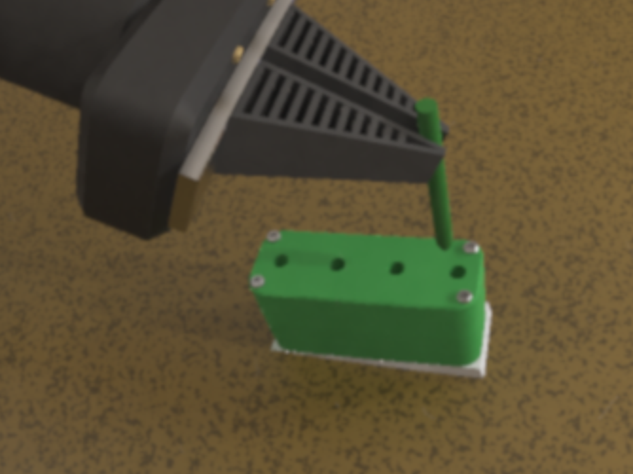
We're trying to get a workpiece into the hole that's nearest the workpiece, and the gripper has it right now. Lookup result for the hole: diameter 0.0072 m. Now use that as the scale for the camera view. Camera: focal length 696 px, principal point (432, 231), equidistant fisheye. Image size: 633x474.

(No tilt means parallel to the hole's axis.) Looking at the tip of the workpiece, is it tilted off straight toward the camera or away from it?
Away
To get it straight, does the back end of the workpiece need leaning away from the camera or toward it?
Away from the camera
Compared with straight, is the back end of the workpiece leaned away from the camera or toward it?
Toward the camera
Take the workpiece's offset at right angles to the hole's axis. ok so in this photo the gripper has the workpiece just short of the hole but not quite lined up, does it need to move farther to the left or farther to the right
farther to the right
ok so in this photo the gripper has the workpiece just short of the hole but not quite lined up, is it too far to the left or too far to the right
too far to the left
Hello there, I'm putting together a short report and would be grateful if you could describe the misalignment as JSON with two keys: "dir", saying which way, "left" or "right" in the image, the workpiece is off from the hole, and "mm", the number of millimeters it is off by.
{"dir": "left", "mm": 4}
